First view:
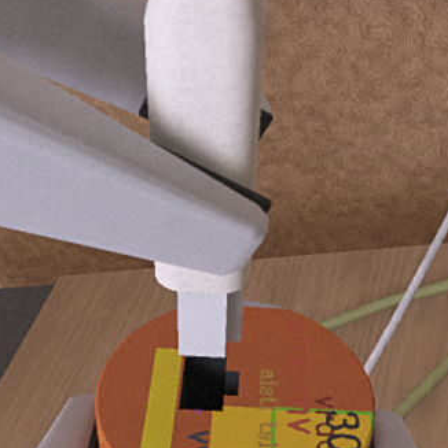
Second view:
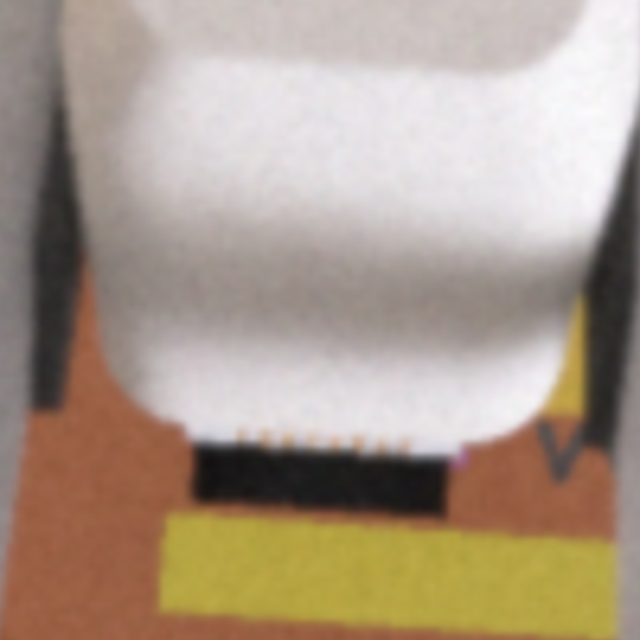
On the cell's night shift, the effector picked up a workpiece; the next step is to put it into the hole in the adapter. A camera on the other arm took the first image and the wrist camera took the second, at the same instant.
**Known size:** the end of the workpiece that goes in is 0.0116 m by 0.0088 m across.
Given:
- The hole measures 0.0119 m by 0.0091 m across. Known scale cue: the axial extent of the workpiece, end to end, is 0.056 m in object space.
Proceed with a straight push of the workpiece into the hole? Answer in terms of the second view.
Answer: Yes. It's lined up and straight, so push it straight in.
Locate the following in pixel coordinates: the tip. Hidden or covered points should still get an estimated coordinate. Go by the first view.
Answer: (204, 329)
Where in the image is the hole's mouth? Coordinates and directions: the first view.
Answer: (203, 381)
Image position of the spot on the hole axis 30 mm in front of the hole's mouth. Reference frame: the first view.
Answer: (205, 233)
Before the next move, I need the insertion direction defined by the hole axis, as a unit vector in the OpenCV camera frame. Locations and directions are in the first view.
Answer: [-0.05, 0.73, 0.68]
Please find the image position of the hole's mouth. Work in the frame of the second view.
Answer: (323, 436)
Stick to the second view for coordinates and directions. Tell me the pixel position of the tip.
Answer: (328, 372)
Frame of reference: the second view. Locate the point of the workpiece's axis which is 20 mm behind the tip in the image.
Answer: (338, 244)
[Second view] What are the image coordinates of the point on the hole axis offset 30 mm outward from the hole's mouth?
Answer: (337, 257)
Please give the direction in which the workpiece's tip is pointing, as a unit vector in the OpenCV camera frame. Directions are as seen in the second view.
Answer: [-0.07, 0.45, 0.89]
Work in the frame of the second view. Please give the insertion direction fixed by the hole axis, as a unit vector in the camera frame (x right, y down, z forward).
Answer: [-0.07, 0.45, 0.89]
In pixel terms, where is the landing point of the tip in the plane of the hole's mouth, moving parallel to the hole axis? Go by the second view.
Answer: (323, 435)
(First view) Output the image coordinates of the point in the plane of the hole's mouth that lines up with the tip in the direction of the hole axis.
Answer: (203, 381)
